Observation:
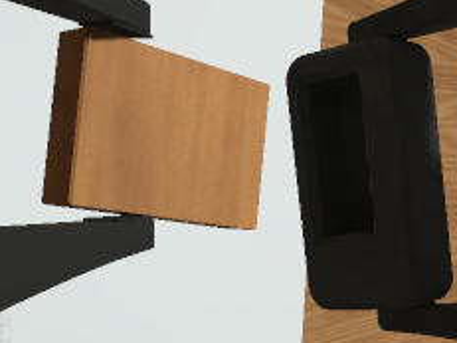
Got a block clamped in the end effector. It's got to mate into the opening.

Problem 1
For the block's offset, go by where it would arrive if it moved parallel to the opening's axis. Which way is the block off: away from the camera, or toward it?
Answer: away

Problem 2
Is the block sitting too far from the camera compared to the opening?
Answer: Yes

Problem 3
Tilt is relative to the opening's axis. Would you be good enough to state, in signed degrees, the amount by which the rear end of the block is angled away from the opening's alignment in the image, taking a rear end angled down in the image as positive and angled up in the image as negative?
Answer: -10.8°

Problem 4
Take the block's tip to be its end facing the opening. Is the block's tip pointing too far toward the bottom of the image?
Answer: Yes

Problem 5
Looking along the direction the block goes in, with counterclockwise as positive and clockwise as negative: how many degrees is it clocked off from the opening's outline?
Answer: -5.6°

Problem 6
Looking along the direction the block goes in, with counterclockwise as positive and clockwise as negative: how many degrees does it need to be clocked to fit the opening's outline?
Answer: 5.6°

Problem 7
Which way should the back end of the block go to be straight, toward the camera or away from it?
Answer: Toward the camera, by 1.9°.

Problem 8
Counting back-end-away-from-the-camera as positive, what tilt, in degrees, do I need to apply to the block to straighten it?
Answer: -1.9 degrees
